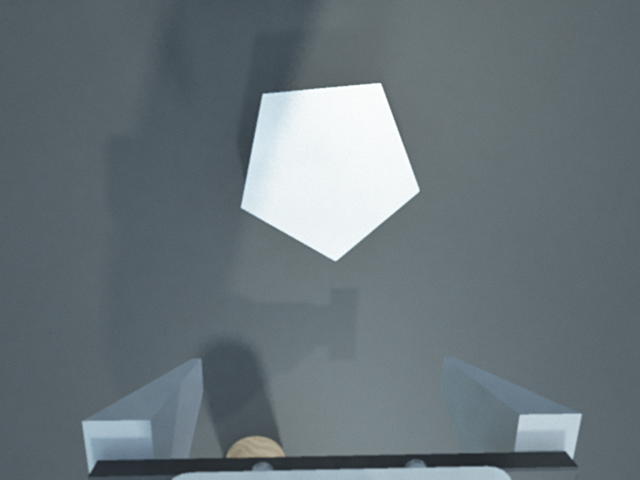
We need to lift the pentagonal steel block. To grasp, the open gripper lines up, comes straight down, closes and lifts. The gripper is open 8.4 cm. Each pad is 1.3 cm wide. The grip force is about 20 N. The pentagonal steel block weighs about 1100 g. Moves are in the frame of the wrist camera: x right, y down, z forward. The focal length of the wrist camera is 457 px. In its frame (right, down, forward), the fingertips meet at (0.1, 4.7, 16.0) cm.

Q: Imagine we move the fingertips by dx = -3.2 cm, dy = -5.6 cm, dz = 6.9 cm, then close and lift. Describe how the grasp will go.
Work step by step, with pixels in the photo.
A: Open fingertips: (174, 220) and (343, 221)
Their height above the table: 1.9 cm
Way in: a finger hits the pentagonal steel block at (344, 237).
Answer: A finger hits the pentagonal steel block on the way in.

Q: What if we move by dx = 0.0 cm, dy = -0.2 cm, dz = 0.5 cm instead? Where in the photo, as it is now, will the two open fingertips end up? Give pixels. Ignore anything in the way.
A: (205, 365) and (438, 363)

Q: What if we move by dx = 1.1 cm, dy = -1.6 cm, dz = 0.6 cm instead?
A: (236, 326) and (465, 325)

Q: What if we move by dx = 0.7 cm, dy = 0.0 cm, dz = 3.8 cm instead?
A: (241, 348) and (435, 346)

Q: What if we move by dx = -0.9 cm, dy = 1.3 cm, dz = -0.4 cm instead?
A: (170, 417) and (417, 413)

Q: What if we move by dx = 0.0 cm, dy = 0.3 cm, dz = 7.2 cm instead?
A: (239, 337) and (404, 336)

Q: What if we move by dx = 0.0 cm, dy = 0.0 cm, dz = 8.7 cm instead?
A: (244, 326) and (399, 326)

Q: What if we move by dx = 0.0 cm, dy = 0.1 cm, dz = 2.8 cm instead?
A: (219, 357) and (424, 356)

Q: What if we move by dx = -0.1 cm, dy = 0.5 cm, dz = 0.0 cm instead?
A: (199, 388) and (439, 386)
